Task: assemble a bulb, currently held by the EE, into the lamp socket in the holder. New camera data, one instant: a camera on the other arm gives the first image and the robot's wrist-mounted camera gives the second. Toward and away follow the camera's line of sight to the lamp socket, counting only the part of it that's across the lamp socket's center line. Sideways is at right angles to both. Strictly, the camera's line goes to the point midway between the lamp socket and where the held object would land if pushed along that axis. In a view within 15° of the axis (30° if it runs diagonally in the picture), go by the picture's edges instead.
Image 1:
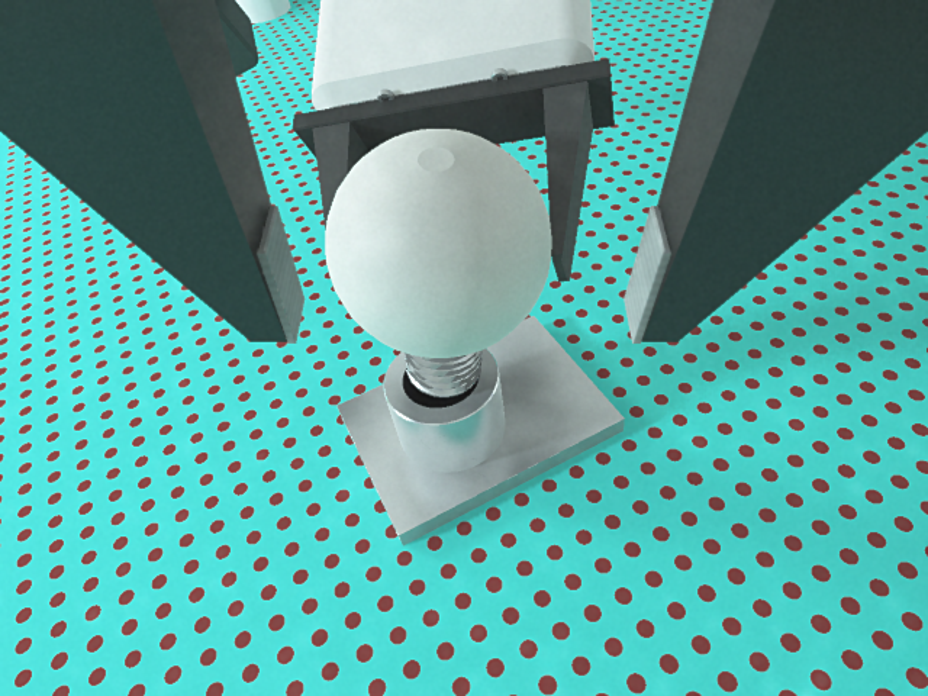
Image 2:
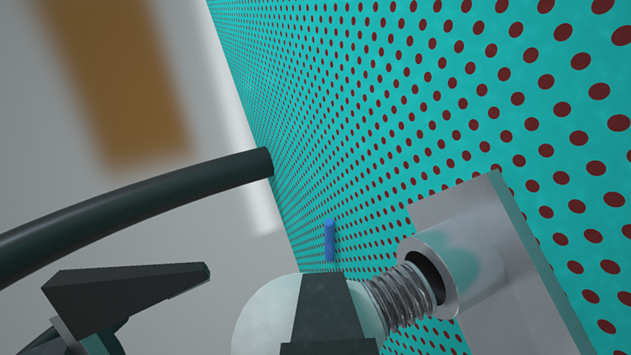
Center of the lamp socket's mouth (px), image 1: (440, 377)
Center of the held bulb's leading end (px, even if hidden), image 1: (444, 365)
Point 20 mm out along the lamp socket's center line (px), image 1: (431, 336)
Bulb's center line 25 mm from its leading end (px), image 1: (442, 323)
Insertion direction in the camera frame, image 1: [0.12, 0.68, 0.72]
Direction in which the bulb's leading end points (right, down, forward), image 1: [-0.01, 0.55, 0.83]
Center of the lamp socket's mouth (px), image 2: (423, 277)
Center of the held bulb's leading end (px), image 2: (420, 285)
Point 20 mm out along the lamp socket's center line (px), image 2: (389, 295)
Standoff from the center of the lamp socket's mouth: 4 mm
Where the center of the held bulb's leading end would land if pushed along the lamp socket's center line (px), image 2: (426, 282)
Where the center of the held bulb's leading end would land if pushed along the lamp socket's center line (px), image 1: (445, 373)

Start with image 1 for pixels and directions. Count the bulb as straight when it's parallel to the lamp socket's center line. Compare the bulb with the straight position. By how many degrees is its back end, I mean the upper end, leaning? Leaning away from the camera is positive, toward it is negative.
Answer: -11.0°

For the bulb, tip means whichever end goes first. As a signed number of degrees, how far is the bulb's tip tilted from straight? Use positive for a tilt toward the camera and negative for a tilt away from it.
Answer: -11.0°

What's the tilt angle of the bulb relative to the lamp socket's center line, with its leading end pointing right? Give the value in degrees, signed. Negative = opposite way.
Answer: -5.2

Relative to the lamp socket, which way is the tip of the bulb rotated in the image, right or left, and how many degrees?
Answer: Left, 5.2 degrees

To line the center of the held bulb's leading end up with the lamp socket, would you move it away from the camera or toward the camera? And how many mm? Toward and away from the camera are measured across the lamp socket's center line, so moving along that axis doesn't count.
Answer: Toward, 1 mm

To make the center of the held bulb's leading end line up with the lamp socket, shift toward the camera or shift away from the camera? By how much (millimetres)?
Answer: Toward, 1 mm
